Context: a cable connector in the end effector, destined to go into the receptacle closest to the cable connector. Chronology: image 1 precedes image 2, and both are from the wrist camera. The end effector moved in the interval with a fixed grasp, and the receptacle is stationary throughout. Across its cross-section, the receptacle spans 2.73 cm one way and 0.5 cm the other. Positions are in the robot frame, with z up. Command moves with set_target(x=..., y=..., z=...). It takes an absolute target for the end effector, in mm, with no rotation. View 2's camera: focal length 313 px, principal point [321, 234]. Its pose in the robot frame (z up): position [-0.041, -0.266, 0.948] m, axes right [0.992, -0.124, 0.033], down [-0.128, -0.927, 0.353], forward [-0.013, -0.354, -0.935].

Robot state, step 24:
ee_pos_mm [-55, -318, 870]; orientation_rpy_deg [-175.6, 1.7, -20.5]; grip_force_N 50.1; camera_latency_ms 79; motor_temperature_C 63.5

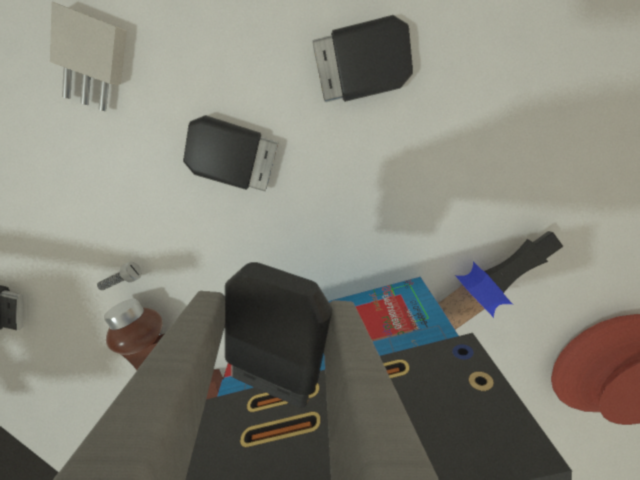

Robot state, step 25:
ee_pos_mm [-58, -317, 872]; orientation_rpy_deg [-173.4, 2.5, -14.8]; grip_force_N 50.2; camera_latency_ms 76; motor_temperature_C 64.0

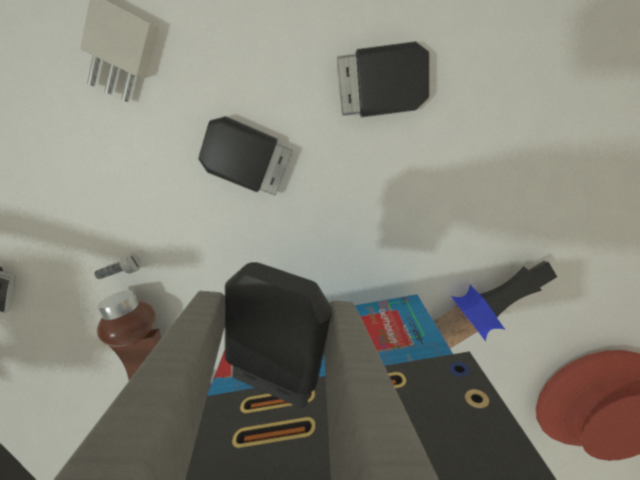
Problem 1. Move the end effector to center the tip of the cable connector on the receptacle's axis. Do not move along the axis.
set_target(x=-62, y=-317, z=871)
